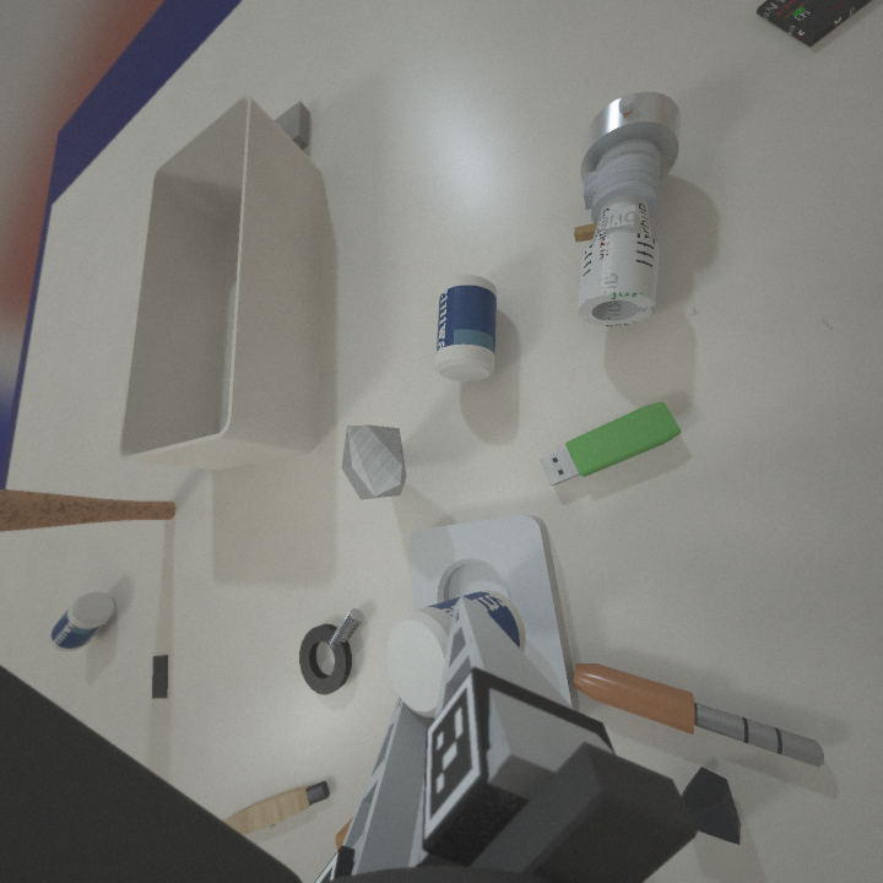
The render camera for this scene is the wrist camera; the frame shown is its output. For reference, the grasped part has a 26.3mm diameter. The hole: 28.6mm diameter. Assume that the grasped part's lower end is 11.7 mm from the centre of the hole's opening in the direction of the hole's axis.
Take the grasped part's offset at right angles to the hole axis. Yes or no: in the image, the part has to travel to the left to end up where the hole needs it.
Yes
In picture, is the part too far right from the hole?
Yes
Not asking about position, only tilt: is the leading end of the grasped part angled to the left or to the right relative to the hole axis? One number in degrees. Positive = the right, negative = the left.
+12
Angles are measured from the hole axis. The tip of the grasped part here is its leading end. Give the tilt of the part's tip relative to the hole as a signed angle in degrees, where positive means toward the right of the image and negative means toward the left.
+12°
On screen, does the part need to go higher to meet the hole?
Yes
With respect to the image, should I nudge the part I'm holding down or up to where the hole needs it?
up
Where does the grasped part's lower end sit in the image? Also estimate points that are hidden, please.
(494, 628)
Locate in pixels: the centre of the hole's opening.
(472, 600)
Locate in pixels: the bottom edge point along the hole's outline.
(473, 638)
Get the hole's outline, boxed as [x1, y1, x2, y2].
[441, 563, 507, 638]
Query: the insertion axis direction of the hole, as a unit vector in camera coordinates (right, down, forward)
[0.46, 0.16, 0.87]
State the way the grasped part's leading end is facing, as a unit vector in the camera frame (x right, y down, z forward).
[0.64, 0.14, 0.76]
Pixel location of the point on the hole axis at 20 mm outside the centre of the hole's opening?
(451, 612)
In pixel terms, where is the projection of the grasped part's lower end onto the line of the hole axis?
(460, 607)
